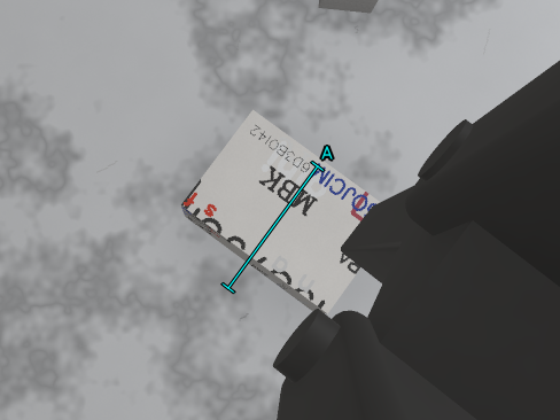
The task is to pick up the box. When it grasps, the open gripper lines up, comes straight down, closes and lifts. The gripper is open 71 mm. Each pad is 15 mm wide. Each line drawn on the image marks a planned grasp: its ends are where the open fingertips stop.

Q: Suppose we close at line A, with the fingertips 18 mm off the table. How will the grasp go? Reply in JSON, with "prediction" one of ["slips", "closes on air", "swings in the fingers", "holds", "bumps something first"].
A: {"prediction": "holds"}
